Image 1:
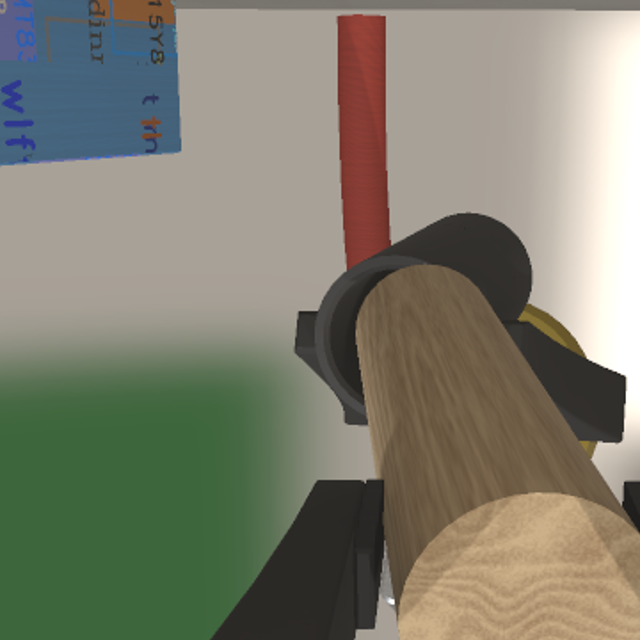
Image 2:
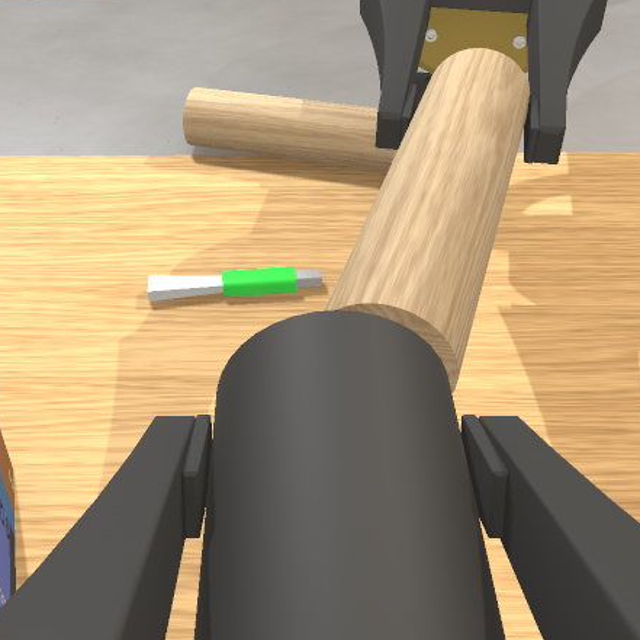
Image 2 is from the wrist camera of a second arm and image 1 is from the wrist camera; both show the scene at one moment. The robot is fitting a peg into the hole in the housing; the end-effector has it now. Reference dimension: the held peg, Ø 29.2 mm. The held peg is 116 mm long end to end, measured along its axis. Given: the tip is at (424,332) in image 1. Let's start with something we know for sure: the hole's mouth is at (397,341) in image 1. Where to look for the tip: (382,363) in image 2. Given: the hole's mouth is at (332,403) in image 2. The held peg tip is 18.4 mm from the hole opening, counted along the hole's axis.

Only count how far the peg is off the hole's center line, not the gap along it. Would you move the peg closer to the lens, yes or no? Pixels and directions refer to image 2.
Yes
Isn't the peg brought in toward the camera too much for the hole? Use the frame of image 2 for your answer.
No
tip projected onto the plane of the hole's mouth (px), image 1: (442,315)
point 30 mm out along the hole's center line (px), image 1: (361,373)
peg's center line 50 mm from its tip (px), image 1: (454,411)
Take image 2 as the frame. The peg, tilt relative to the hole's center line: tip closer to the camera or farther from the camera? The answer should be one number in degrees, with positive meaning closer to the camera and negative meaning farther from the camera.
-1
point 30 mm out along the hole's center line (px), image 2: (326,299)
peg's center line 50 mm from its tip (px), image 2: (433,222)
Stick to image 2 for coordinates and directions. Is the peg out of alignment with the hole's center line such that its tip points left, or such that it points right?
left
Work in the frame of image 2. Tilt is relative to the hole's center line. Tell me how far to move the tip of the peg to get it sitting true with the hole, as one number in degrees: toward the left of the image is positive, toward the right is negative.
-19°
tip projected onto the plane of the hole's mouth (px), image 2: (392,431)
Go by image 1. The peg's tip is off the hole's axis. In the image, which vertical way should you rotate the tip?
Down
